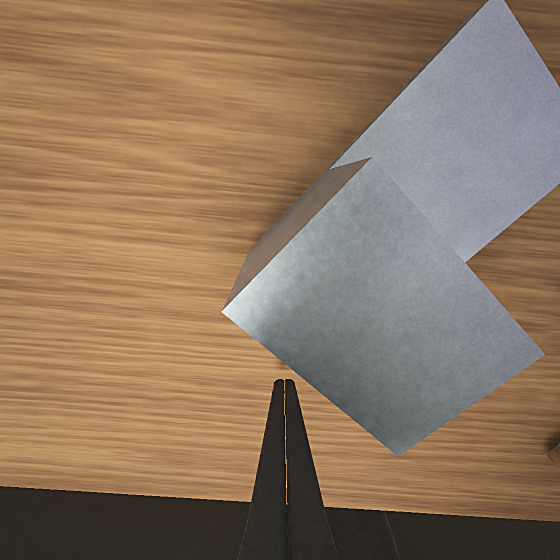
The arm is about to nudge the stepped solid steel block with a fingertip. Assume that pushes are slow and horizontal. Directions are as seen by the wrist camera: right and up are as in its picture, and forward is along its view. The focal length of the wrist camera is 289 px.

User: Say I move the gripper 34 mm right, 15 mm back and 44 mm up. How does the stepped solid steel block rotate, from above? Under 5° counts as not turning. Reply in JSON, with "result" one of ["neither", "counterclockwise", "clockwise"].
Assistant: {"result": "counterclockwise"}
